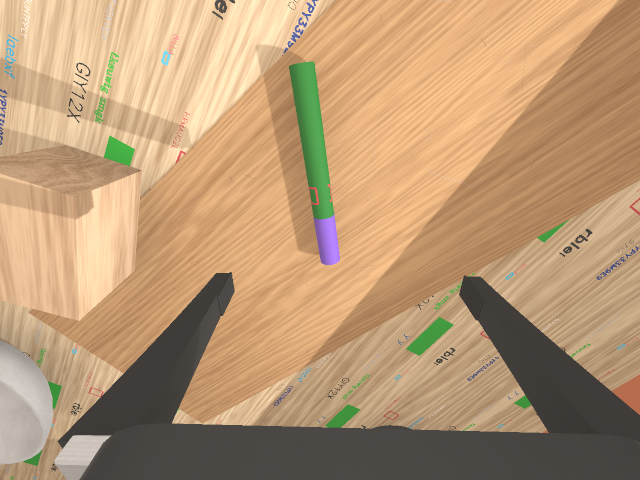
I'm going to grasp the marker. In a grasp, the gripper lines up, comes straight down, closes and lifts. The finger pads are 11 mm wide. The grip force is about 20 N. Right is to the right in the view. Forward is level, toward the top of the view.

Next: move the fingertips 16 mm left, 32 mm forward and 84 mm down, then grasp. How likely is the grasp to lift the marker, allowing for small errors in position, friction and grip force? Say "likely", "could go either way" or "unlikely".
unlikely

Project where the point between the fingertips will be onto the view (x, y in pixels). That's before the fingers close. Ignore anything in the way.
(318, 175)

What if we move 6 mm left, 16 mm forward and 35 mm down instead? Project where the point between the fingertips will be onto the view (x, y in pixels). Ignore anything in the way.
(332, 224)

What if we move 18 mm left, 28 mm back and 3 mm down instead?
(309, 323)

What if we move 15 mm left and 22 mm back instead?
(315, 317)

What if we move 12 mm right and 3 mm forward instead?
(371, 278)
